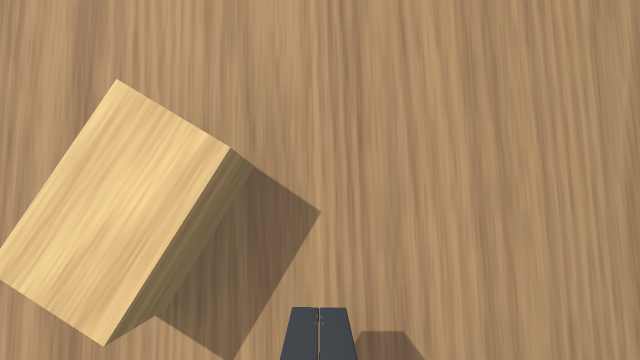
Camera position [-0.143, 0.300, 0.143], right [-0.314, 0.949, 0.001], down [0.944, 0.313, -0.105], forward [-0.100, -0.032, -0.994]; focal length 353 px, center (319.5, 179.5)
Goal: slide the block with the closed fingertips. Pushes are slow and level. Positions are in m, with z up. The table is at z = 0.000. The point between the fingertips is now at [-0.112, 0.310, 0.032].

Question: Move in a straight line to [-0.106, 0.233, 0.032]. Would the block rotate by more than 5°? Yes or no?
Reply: Yes
